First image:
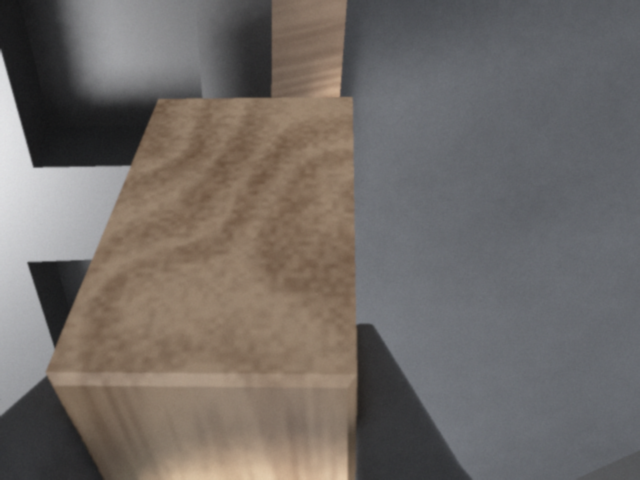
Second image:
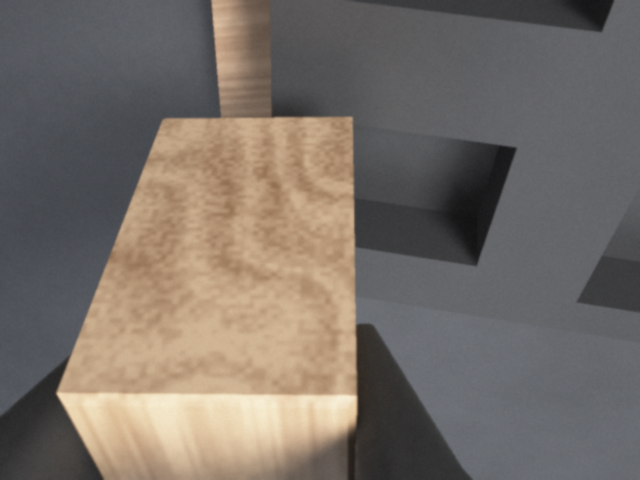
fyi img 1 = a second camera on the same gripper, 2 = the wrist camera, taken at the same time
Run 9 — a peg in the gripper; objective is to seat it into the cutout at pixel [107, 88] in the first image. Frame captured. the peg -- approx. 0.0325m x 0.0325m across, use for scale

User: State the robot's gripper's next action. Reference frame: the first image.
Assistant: Tilt the peg's rear end 7.2° right and 5.1° closer to the camera, pivoting on its leading end. Twist it 4.6° clockwise, as seen from its rear end. Move the peg 29.8 mm left and 5.3 mm closer to the camera. Then push it straight in.
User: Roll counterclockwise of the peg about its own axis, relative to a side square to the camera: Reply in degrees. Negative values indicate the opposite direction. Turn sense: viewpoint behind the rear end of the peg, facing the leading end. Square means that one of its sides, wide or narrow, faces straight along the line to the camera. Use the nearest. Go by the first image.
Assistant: 12.1
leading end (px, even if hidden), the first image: (264, 173)
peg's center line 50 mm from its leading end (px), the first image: (227, 408)
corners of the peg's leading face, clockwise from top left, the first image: (166, 101), (346, 99), (346, 234), (195, 234)
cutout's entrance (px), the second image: (413, 200)
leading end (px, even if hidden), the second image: (266, 189)
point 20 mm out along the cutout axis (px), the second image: (405, 270)
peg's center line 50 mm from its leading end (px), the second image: (231, 424)
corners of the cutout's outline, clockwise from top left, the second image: (338, 122), (517, 147), (476, 266), (328, 243)
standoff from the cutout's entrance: 14.4 mm
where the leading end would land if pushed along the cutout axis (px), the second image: (282, 143)
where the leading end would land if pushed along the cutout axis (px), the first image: (260, 133)
